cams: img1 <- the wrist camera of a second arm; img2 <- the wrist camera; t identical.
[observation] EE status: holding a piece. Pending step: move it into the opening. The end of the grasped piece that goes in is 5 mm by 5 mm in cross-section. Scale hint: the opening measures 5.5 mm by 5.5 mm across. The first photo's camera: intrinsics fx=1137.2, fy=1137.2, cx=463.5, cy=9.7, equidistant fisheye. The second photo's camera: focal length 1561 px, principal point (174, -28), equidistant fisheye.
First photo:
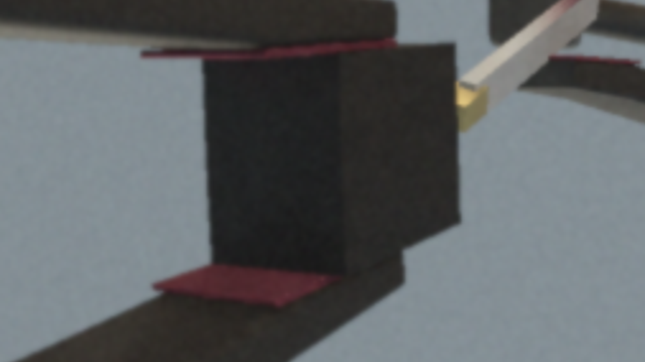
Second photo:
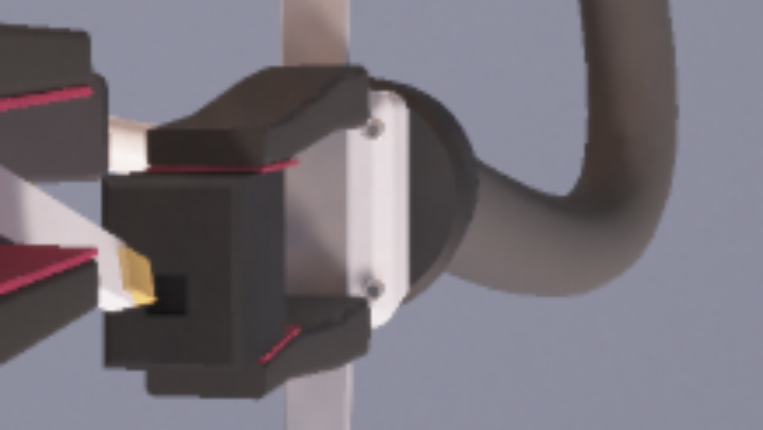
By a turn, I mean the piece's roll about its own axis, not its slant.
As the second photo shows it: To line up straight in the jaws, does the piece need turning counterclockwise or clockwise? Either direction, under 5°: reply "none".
Clockwise

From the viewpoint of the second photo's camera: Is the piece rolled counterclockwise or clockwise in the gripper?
Counterclockwise

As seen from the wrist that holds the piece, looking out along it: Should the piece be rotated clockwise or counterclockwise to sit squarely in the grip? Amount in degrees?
Clockwise, 16°
